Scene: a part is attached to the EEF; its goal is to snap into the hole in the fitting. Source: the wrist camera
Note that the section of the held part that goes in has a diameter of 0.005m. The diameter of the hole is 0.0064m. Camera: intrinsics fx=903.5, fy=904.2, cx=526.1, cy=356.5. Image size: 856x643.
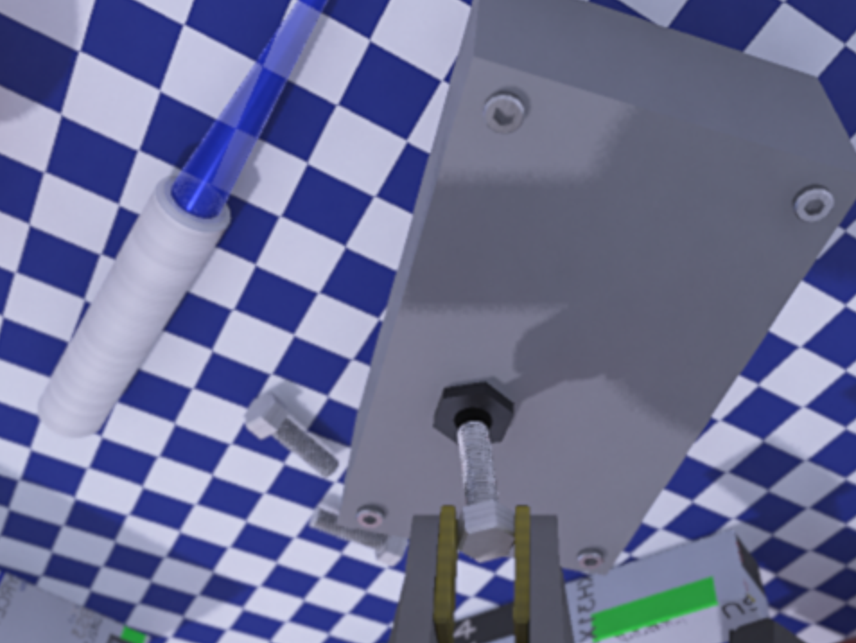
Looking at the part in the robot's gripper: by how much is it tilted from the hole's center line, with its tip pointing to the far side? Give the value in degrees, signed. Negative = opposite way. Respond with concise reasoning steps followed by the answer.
Tip at x=473, y=432
20 mm back along its center line: x=486, y=530
If it were straight, that would be at x=466, y=534
The difference has a component of 4.0 px to the near side
At about 4.21 px/mm, that's 4.0 / 4.21 = 1.0 mm
Its back end leans asin(1.0 / 20) = 3° that way, so its tip points to the far side
So: 3
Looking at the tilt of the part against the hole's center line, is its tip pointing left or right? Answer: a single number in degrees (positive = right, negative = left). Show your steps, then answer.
Tip at x=473, y=432
20 mm back along its center line: x=486, y=530
If it were straight, that would be at x=466, y=534
The difference has a component of 18.7 px right
At about 6.94 px/mm, that's 18.7 / 6.94 = 2.7 mm
Its back end leans asin(2.7 / 20) = 8° that way, so its tip points left
So: -8
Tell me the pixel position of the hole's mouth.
x=473, y=420
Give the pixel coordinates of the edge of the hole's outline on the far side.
x=472, y=434
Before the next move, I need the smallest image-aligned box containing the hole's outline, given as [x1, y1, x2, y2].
[453, 407, 492, 434]
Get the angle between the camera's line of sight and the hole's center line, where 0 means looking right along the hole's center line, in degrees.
47
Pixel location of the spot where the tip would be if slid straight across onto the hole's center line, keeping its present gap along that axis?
x=472, y=429
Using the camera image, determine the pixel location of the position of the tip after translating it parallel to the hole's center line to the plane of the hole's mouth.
x=473, y=423
